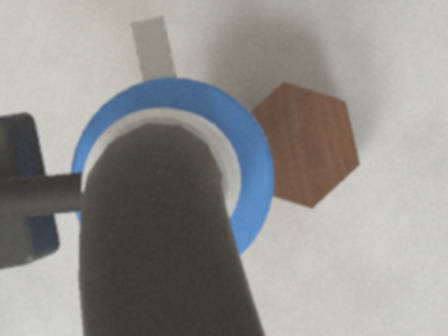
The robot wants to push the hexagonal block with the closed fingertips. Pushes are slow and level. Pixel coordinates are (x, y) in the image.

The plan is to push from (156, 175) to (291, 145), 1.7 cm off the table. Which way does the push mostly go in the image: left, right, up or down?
right

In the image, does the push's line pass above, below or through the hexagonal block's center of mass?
Through it

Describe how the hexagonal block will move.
It slides along with almost no turn.
